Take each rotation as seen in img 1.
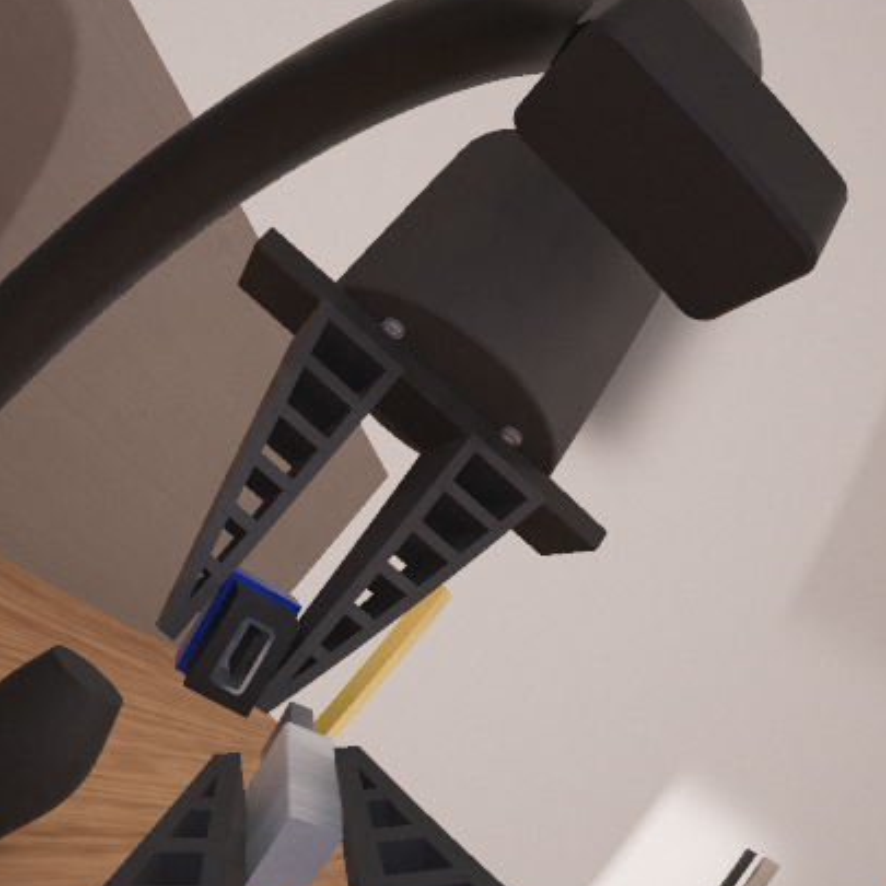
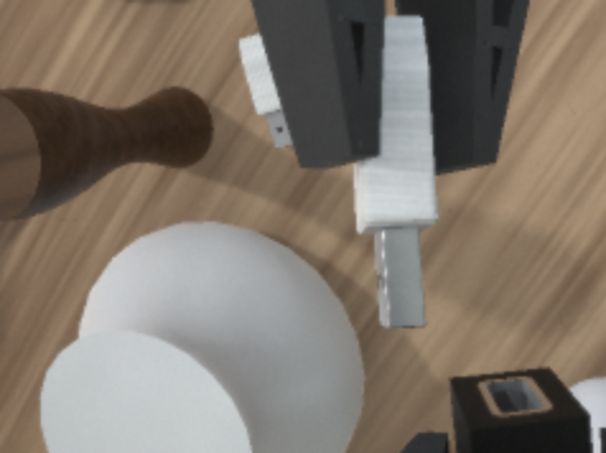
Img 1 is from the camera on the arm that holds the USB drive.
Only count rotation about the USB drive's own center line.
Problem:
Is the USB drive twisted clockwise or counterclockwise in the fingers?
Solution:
clockwise
